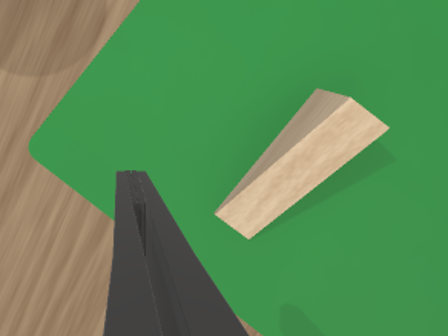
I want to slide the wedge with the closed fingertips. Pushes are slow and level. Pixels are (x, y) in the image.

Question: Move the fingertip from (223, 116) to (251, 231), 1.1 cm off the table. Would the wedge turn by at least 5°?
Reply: Yes.

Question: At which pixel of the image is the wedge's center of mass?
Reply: (305, 151)

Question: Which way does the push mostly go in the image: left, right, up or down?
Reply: down
